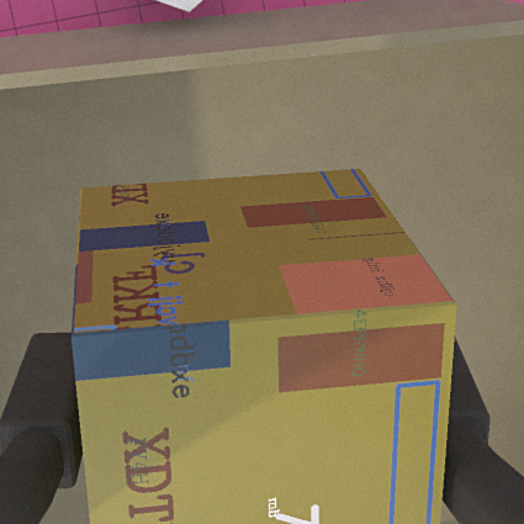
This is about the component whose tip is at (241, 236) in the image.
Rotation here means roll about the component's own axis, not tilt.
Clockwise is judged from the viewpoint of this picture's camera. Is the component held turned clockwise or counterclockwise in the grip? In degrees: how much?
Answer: Counterclockwise, 7°
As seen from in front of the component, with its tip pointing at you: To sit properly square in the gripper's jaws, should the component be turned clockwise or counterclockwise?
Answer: Clockwise
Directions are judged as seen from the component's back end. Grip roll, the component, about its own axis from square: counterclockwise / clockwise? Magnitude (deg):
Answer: Clockwise, 7°
